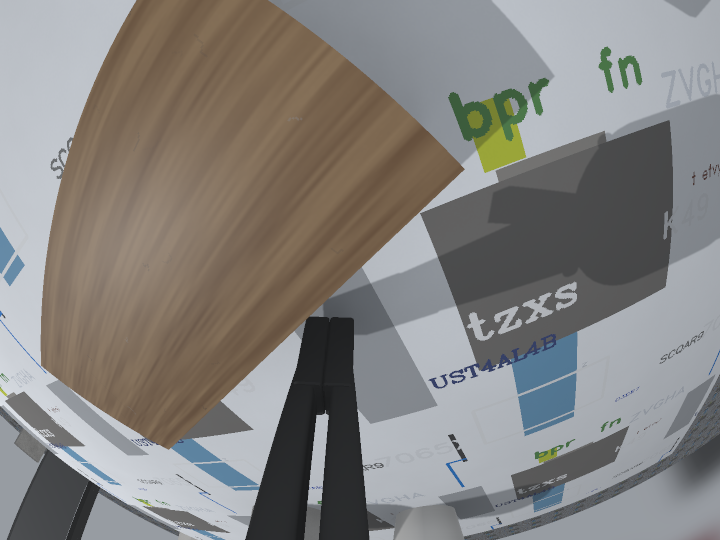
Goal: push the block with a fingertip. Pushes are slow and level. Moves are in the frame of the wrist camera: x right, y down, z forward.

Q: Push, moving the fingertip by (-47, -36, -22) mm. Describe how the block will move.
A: It slides along with almost no turn.

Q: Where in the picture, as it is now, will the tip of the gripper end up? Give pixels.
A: (179, 228)

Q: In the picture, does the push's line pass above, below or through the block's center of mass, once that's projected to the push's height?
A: Through it

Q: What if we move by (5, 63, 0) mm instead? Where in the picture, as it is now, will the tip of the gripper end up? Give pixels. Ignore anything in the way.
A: (346, 481)

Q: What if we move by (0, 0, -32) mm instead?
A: (320, 355)
